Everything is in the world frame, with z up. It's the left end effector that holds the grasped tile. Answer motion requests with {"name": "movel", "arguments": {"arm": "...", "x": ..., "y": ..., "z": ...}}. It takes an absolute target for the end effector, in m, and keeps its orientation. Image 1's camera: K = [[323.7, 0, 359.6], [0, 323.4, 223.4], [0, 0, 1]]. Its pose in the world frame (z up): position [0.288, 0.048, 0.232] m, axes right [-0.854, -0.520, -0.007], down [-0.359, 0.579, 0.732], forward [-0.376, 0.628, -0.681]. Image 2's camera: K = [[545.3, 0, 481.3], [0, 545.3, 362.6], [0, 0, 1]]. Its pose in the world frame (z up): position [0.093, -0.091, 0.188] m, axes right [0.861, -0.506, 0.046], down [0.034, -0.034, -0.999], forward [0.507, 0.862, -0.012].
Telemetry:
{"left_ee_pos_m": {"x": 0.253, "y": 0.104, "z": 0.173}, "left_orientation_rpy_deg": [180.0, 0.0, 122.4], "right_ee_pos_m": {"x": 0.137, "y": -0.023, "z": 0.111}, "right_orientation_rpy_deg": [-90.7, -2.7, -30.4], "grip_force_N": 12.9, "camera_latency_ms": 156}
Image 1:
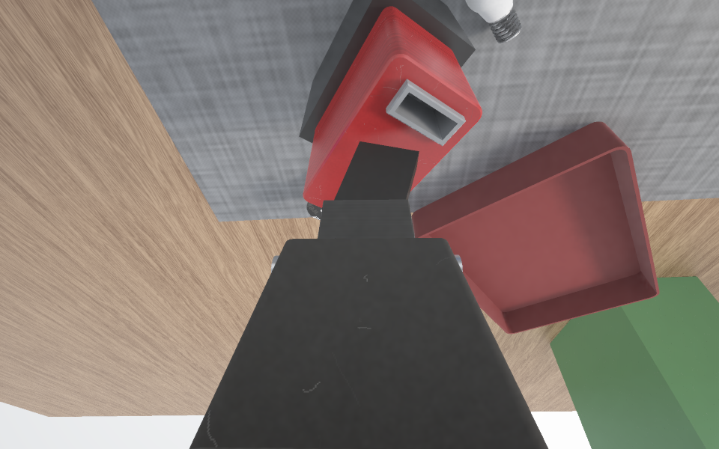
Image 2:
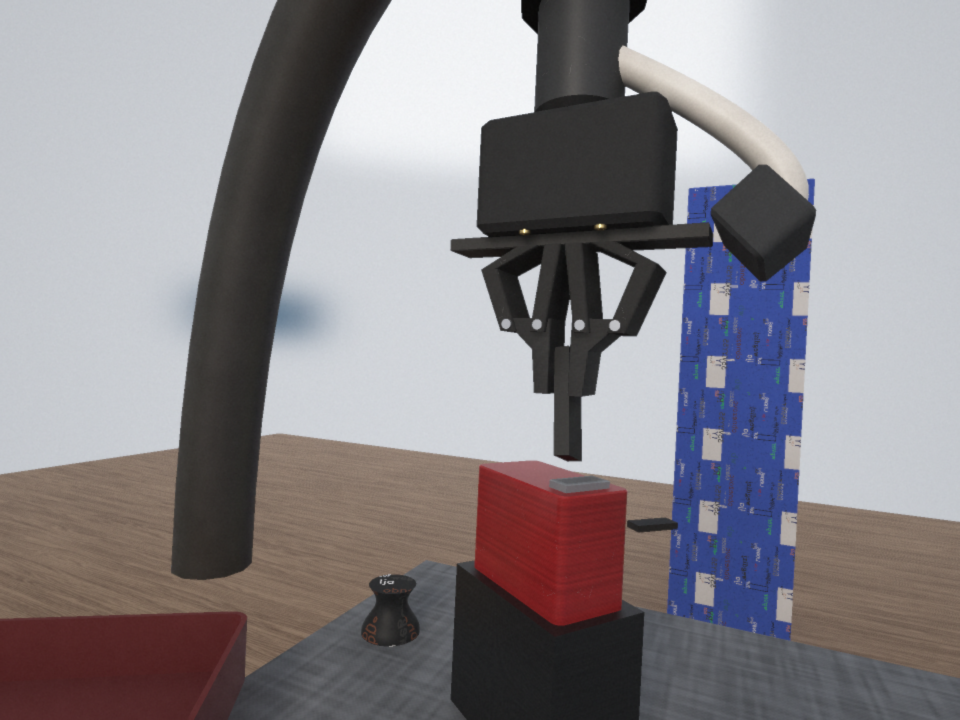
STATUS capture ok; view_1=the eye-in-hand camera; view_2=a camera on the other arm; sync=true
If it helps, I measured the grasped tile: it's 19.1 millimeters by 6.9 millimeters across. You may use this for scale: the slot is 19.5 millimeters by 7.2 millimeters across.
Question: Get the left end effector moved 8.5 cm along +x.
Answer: {"name": "movel", "arguments": {"arm": "left", "x": 0.338, "y": 0.104, "z": 0.173}}

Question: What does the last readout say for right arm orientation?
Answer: [-90.7, -2.7, -30.4]
